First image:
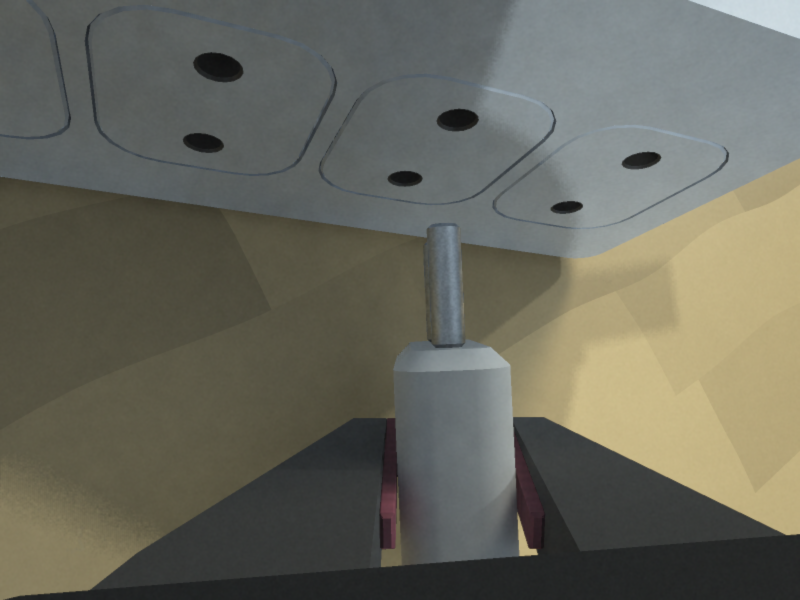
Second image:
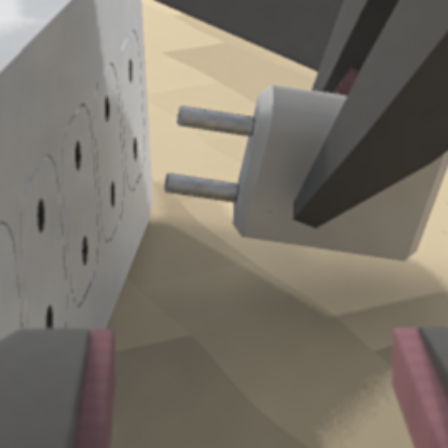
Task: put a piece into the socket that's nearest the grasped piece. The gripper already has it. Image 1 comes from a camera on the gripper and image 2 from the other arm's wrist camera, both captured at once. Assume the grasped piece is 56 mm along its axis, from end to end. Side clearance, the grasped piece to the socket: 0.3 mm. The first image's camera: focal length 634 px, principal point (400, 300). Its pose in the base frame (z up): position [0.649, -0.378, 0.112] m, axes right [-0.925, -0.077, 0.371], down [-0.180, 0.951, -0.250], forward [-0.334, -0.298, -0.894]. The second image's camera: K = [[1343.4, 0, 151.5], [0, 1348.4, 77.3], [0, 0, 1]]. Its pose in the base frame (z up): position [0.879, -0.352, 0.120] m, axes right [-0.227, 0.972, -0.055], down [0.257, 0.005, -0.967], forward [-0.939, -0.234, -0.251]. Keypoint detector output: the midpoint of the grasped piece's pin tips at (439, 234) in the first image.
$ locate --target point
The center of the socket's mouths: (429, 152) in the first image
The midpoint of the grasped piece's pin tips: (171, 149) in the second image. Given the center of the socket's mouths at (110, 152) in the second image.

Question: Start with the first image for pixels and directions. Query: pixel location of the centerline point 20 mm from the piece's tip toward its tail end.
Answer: (445, 372)
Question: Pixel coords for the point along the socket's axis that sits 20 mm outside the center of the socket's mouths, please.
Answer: (431, 279)
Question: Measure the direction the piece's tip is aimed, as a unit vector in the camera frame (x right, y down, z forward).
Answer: [-0.04, -1.00, 0.03]
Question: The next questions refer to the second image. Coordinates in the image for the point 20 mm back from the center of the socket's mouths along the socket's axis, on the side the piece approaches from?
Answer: (203, 151)
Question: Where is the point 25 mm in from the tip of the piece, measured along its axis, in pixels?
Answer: (287, 167)
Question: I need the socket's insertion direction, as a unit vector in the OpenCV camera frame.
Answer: [-0.99, 0.02, 0.15]
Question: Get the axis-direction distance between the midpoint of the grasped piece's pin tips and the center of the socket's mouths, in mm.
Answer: 12.9
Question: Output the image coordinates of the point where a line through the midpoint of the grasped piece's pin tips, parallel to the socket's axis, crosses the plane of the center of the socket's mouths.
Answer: (111, 150)
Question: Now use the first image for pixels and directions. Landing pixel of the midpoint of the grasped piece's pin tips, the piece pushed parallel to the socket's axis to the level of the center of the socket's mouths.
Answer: (437, 154)
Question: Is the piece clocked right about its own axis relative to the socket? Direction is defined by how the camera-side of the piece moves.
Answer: No
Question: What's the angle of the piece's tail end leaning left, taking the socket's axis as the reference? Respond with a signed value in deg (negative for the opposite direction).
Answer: -1
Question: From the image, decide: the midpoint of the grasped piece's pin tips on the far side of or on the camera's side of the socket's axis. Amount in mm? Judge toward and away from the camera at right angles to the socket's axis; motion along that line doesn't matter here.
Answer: 0.7 mm to the far side
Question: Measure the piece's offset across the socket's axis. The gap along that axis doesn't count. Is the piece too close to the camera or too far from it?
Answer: Too far
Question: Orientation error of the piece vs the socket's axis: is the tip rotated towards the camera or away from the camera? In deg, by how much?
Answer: 14 degrees towards
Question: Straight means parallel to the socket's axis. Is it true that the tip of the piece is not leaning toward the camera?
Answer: No
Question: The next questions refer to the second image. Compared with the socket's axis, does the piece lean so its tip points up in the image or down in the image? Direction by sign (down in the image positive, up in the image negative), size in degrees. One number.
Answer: -9
